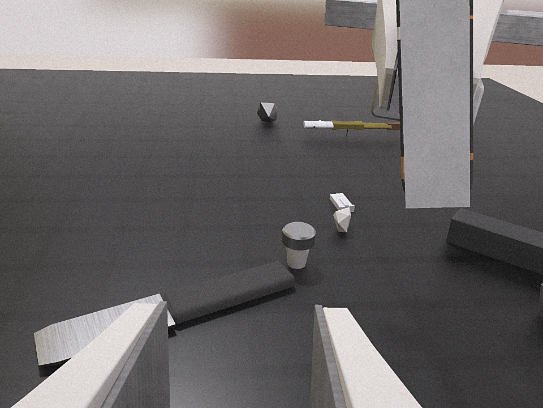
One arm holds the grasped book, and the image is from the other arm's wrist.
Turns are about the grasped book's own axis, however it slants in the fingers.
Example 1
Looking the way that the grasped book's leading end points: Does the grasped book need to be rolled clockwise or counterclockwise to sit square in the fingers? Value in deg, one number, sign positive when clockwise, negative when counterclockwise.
-12
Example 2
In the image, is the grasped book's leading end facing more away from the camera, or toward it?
Toward
